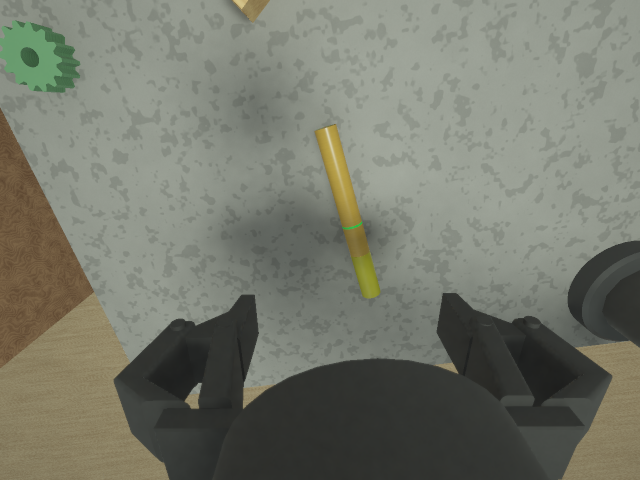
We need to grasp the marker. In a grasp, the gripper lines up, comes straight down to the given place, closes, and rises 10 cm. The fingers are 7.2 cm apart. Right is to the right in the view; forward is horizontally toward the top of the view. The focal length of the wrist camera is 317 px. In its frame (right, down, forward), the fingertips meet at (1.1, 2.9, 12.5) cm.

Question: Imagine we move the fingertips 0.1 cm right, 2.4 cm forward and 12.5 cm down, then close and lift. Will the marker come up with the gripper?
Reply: No.
